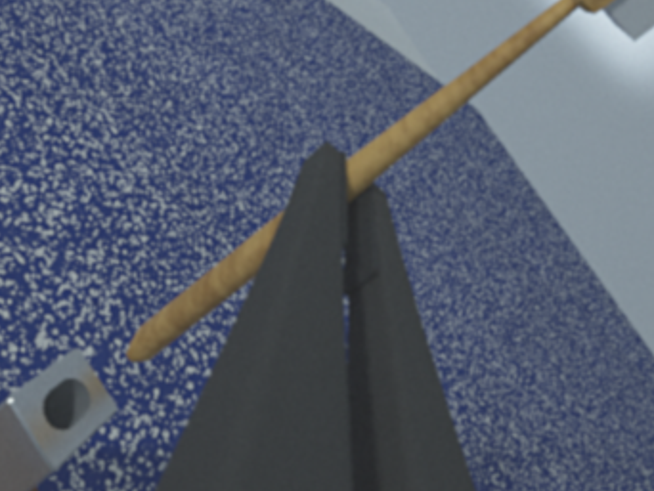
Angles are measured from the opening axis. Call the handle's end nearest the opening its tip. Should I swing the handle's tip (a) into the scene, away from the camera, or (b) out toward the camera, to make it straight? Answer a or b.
b
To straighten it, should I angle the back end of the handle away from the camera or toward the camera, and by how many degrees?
Away from the camera, 2 degrees
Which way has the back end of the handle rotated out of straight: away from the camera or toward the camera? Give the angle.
Toward the camera, 2°
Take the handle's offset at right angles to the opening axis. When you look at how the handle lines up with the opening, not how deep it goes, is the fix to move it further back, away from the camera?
No
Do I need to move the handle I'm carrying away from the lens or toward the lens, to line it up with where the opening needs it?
I need to move it toward the lens.
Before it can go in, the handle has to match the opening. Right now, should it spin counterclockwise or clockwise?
clockwise
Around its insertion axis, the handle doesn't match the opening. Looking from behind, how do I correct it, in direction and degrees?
Clockwise by 23°
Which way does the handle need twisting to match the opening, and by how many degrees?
Clockwise, 23°
